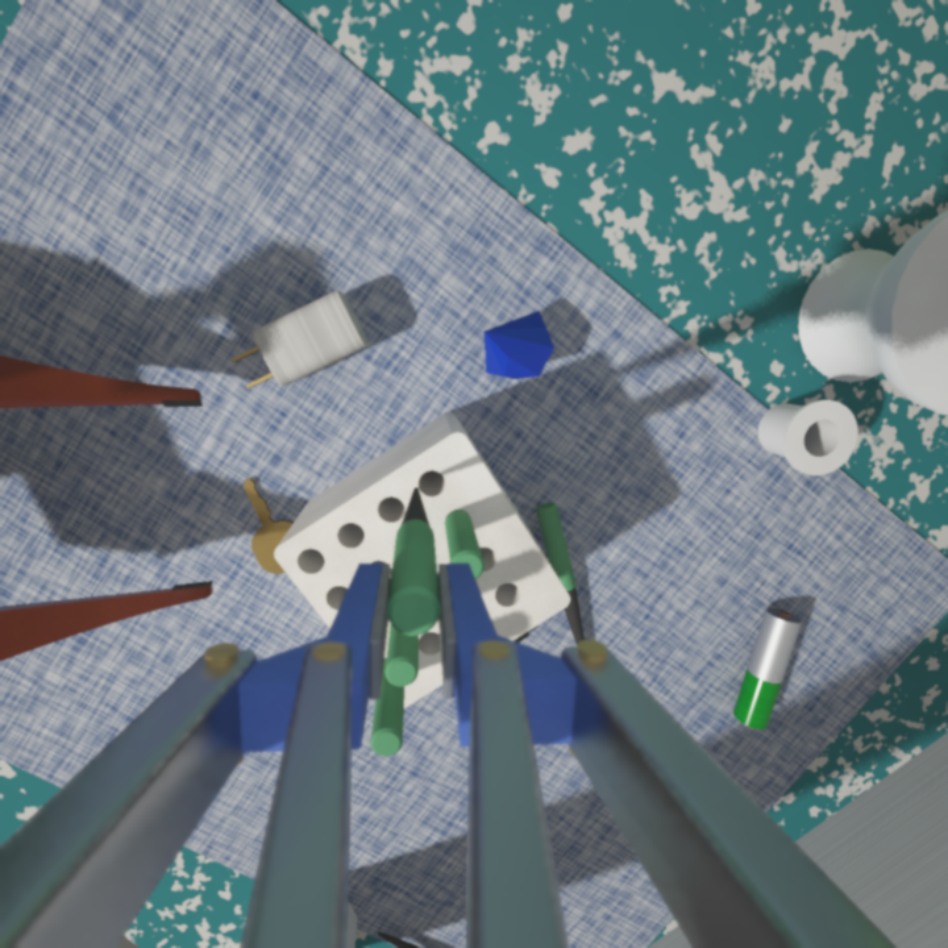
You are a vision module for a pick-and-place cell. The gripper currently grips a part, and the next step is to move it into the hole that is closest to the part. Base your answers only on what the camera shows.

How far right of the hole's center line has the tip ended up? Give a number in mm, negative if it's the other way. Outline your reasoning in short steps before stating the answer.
Tip at (416, 489), hole at (431, 483)
Gap along the axis ≈ 9.3 mm
Pushed straight in, it lands at (416, 483)
Its miss has a component of 15.6 px left
Scale that way ≈ 2.63 px/mm
Offset = 15.6 / 2.63 = 5.9 mm
Answer: -5.9
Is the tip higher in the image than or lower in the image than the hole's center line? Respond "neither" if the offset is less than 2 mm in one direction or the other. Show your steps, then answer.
Tip at (416, 489), hole at (431, 483)
Gap along the axis ≈ 9.3 mm
Pushed straight in, it lands at (416, 483)
Its miss has a component of 0.5 px up in the image
Scale that way ≈ 2.54 px/mm
Offset = 0.5 / 2.54 = 0.2 mm
Answer: neither
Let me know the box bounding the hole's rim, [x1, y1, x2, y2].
[418, 470, 445, 496]
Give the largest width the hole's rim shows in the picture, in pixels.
27 px
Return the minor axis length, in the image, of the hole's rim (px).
26 px
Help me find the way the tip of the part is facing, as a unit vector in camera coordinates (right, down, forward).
[-0.09, -0.22, 0.97]
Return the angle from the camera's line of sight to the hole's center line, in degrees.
14 deg
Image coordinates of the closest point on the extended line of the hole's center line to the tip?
(432, 489)
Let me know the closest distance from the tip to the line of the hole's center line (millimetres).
5.9 mm
